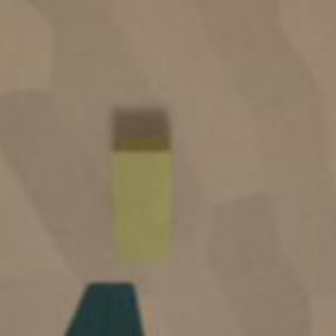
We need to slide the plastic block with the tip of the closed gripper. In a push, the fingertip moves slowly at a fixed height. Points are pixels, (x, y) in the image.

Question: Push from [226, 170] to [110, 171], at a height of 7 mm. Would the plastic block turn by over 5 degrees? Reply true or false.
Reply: true

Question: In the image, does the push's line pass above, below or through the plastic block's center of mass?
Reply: Above it

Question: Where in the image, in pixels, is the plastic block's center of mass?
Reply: [142, 199]

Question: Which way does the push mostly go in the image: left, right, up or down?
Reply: left
